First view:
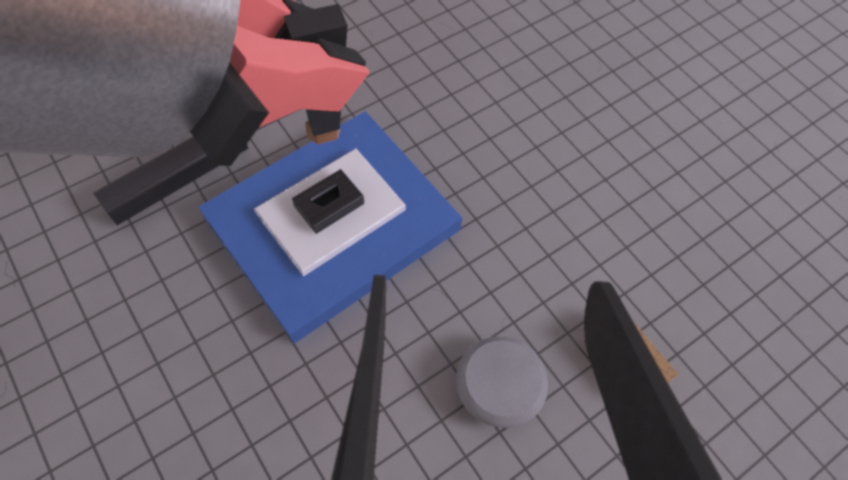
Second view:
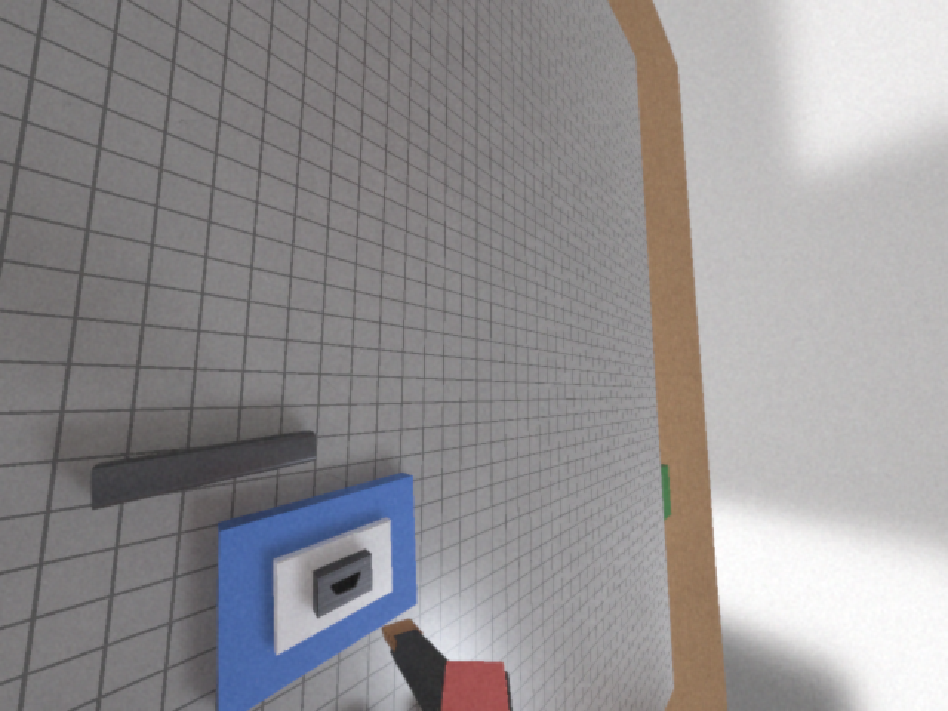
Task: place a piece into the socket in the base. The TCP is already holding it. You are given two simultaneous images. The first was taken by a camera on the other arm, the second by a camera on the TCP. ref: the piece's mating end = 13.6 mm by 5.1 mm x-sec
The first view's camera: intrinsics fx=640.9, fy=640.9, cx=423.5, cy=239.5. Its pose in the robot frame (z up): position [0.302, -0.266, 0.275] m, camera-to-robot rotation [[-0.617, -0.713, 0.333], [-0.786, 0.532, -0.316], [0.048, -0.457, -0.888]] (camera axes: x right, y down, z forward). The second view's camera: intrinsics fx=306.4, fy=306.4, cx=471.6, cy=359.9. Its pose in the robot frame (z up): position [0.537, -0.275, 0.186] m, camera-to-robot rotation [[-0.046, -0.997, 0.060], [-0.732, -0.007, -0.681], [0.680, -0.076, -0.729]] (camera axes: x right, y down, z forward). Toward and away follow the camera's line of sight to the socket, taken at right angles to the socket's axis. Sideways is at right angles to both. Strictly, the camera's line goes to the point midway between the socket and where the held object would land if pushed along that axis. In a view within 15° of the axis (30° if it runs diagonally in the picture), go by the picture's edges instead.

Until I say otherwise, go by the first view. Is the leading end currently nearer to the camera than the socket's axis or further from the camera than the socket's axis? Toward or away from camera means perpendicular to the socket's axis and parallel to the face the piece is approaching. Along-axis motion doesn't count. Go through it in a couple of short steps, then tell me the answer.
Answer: The first view: leading end at (325, 137), socket at (327, 196)
The second view: leading end at (394, 628), socket at (346, 584)
Let g be the gap along the axis, d the offset away from the first view's camera, and s the offset to the right in the first view
s ≈ 2.8 mm
In the first view it looks 23.2 mm out along the axis: 0.52 g + 0.85 d - 0.01 s = 23.2
In the second view it looks 25.7 mm out along the axis: 0.58 g - 0.44 d + 0.69 s = 25.7
Solving: g = 42.1 mm, d = 1.5 mm
Answer: further
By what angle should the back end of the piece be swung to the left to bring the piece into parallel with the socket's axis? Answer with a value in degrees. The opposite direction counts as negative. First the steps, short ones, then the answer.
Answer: Leading end at (325, 137)
50 mm back along its center line: (318, 52)
If it were straight, that would be at (311, 44)
The difference has a component of 5.4 px to the right
At about 3.12 px/mm, that's 5.4 / 3.12 = 1.7 mm
Its back end leans asin(1.7 / 50) = 2° that way, so its leading end points to the left
Answer: +2
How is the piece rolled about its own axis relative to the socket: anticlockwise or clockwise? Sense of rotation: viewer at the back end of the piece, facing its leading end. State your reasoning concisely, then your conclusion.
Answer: Across its leading end, its midline runs from (309, 141) to (340, 132)
Matched to the socket, that would run from (311, 144) to (338, 129)
So it's rolled about 17° clockwise
Answer: clockwise
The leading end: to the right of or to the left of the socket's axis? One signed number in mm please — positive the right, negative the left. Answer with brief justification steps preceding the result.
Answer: Leading end at (325, 137), socket at (327, 196)
Gap along the axis ≈ 42.2 mm
Pushed straight in, it lands at (333, 192)
Its miss has a component of 6.2 px to the right
Scale that way ≈ 2.24 px/mm
Offset = 6.2 / 2.24 = 2.8 mm
Answer: +2.8
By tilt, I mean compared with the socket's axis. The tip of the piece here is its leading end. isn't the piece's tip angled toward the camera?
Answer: no
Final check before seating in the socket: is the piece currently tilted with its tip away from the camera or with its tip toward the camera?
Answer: It is tilted with its tip 4° away from the camera.
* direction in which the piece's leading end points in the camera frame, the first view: [-0.10, 0.40, 0.91]
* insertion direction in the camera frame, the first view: [-0.05, 0.46, 0.89]
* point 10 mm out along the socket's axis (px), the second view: (354, 594)
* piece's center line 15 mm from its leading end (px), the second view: (415, 655)
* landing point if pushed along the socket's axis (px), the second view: (352, 581)
